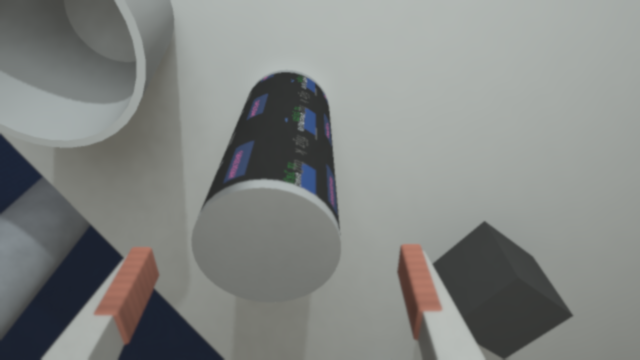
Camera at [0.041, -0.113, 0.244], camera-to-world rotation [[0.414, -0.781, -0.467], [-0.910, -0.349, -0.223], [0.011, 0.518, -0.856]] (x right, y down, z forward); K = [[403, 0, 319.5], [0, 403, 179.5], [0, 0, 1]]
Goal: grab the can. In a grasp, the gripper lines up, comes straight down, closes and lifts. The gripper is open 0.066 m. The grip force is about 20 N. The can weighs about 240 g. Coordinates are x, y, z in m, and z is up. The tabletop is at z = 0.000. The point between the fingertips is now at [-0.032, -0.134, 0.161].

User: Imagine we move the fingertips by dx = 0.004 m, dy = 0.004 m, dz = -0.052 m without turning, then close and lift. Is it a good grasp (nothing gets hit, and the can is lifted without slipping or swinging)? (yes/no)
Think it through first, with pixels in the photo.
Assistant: Open fingertips: [194, 155] and [369, 153]
Their height above the table: 0.109 m
Way in: clear.
The fingers overlap it by 0.025 m from their tips.
They only catch its edge, so the first finger pushes it aside.
Answer: no

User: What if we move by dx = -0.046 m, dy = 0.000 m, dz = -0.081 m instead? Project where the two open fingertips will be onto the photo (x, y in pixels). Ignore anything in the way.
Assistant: [190, 213] and [323, 211]

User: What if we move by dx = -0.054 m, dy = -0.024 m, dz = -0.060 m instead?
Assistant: [224, 267] and [362, 266]

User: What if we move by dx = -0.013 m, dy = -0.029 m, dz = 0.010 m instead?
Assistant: [237, 349] and [469, 346]

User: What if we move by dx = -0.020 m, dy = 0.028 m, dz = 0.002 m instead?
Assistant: [37, 284] and [276, 281]

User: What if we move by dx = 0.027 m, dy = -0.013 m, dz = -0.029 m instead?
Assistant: [249, 148] and [462, 146]

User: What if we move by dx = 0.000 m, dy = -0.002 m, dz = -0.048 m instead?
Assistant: [205, 174] and [380, 172]

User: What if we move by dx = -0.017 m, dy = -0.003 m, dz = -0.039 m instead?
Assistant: [189, 224] and [364, 222]
